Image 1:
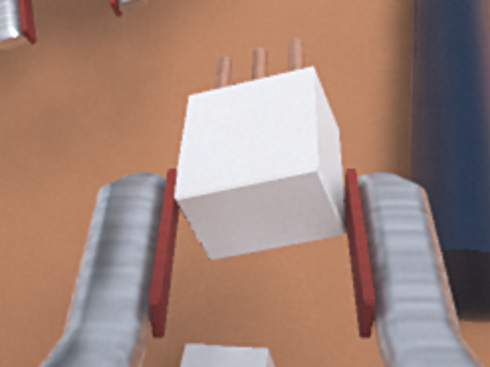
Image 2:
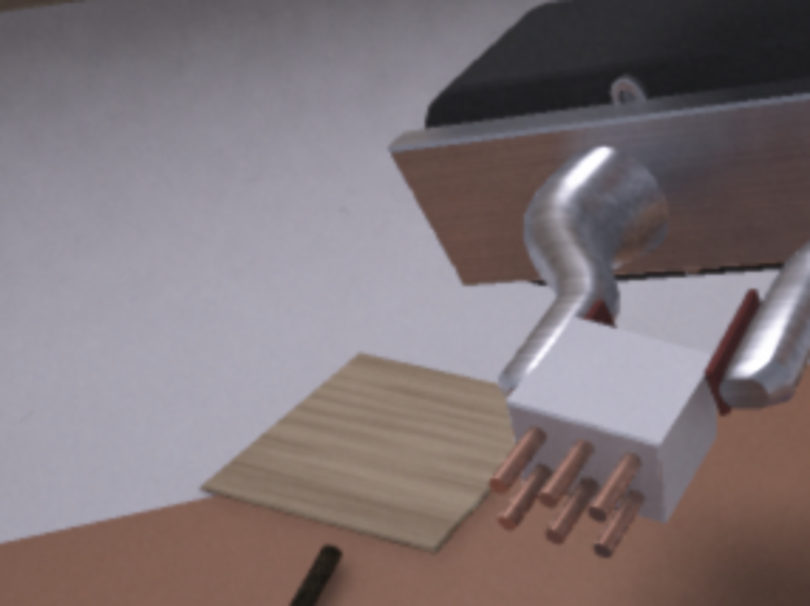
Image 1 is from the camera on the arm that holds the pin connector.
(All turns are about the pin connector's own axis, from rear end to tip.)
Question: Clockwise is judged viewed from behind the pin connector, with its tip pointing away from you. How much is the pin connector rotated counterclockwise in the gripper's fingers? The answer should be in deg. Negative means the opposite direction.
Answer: 19
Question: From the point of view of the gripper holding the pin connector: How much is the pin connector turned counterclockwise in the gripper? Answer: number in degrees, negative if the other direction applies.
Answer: 19
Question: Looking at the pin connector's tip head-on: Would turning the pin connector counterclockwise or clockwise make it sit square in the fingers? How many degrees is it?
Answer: 19° counterclockwise
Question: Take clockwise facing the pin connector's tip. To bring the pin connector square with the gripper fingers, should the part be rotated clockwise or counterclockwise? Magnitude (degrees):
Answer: 19° counterclockwise
